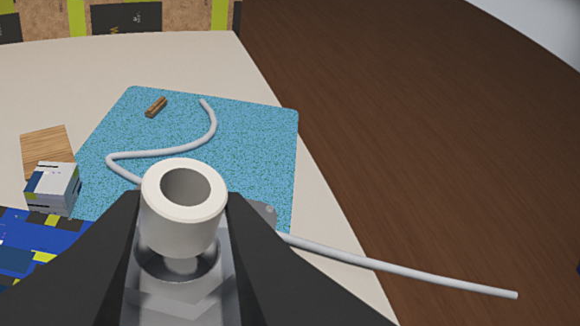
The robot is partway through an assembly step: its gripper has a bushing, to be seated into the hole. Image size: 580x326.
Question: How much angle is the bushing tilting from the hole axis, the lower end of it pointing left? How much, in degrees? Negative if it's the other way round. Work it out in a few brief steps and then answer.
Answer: Lower end at (177, 225)
20 mm back along its center line: (183, 197)
If it were straight, that would be at (177, 194)
The difference has a component of 5.6 px right
At about 2.32 px/mm, that's 5.6 / 2.32 = 2.4 mm
Its tail end leans asin(2.4 / 20) = 7° that way, so its lower end points left
Answer: +7
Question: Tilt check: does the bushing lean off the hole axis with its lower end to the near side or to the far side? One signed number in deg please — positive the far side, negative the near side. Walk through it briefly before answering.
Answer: Lower end at (177, 225)
20 mm back along its center line: (183, 197)
If it were straight, that would be at (177, 194)
The difference has a component of 3.3 px to the near side
At about 1.58 px/mm, that's 3.3 / 1.58 = 2.1 mm
Its tail end leans asin(2.1 / 20) = 6° that way, so its lower end points to the far side
Answer: +6
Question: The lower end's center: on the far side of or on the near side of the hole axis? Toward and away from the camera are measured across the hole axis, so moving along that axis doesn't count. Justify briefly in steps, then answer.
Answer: Lower end at (177, 225), hole at (177, 247)
Gap along the axis ≈ 14.4 mm
Pushed straight in, it lands at (177, 245)
Its miss has a component of 2.1 px to the far side
Scale that way ≈ 1.56 px/mm
Offset = 2.1 / 1.56 = 1.3 mm
Answer: far side
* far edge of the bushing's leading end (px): (177, 196)
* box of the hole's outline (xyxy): [135, 217, 218, 281]
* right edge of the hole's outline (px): (218, 247)
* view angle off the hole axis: 40°
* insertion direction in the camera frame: [-0.03, 0.77, 0.64]
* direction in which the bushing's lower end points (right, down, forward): [-0.16, 0.69, 0.71]
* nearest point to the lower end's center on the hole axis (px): (177, 227)
